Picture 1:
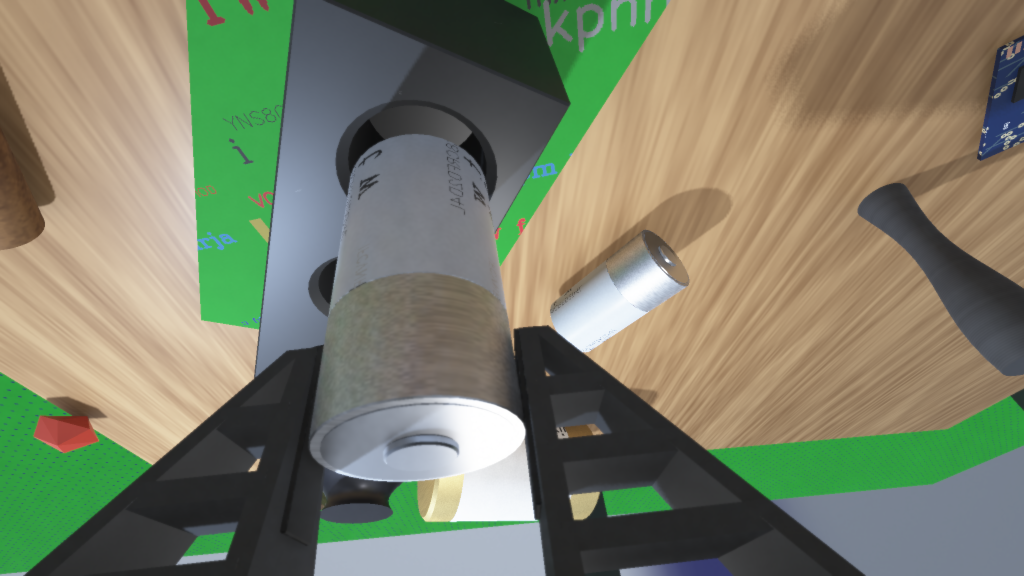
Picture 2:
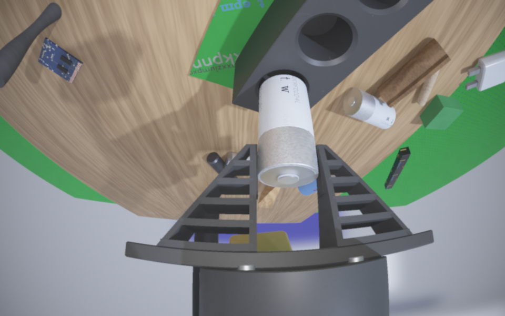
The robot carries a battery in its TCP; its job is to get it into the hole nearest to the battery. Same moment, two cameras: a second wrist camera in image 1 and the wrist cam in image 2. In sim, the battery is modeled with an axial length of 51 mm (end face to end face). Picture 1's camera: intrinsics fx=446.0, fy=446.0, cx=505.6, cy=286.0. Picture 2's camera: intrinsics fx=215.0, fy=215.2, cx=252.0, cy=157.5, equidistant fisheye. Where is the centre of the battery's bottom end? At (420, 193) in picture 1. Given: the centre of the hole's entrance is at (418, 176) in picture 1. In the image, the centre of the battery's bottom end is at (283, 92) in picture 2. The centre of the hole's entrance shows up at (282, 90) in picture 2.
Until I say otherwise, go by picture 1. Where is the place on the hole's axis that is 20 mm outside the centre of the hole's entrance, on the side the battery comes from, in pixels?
(414, 247)

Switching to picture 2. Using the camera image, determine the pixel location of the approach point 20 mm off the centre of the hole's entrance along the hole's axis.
(285, 118)

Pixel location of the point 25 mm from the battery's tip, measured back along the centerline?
(285, 129)

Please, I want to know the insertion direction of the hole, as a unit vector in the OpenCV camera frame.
[0.00, -0.89, 0.46]

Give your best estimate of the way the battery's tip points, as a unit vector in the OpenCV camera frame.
[0.03, -0.88, 0.47]

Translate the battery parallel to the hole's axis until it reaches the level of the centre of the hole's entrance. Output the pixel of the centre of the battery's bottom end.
(282, 88)

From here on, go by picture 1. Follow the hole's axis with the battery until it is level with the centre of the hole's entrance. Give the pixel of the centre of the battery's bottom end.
(420, 183)

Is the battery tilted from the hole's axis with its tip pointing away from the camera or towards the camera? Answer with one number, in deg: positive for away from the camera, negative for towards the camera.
-0.2

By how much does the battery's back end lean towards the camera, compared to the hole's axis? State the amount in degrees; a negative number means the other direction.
-0.2

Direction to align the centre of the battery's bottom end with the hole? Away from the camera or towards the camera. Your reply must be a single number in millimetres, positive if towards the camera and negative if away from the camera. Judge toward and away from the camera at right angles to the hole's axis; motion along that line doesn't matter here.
2

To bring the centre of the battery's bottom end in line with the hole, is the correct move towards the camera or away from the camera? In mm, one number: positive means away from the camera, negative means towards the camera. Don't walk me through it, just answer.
-2

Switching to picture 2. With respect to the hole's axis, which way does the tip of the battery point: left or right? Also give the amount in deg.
1.8° right

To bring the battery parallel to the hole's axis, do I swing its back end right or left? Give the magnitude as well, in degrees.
1.8° right

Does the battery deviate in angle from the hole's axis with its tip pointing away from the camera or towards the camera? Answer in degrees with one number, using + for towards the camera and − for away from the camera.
-1.0

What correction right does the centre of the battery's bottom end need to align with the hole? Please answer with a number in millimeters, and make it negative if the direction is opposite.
0
